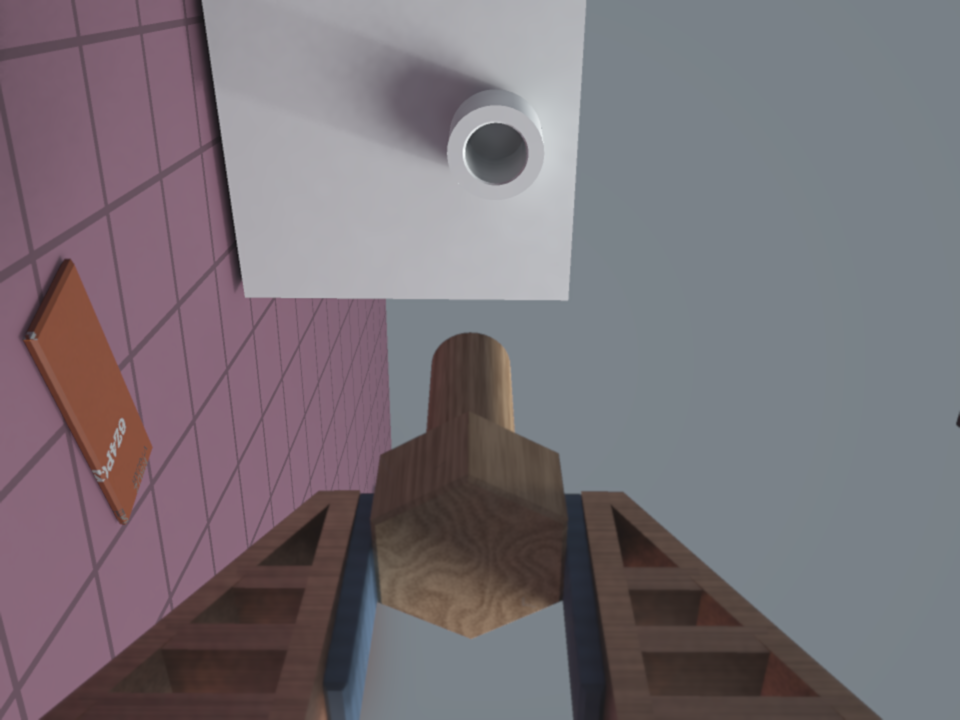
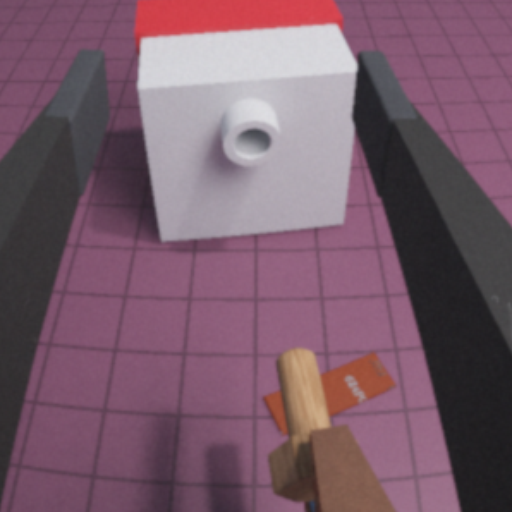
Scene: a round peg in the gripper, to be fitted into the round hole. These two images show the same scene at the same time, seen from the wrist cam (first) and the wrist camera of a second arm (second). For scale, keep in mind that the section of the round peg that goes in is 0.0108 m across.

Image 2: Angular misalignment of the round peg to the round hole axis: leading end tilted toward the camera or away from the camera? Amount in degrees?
away, 1°
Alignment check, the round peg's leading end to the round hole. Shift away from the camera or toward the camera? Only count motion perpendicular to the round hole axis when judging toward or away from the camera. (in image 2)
toward
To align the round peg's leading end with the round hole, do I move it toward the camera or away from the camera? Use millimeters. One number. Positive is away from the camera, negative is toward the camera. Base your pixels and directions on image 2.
-3.7
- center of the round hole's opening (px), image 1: [495, 154]
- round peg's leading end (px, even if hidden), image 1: [470, 360]
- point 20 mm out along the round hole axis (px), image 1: [495, 185]
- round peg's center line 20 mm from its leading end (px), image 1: [470, 447]
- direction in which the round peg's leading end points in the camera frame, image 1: [-0.01, -0.51, 0.86]
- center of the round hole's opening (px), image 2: [252, 143]
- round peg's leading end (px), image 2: [294, 355]
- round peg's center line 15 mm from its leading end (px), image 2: [303, 402]
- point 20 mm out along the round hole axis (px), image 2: [259, 180]
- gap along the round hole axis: 87.9 mm
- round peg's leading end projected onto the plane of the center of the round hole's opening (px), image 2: [255, 151]
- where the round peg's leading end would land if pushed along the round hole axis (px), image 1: [479, 157]
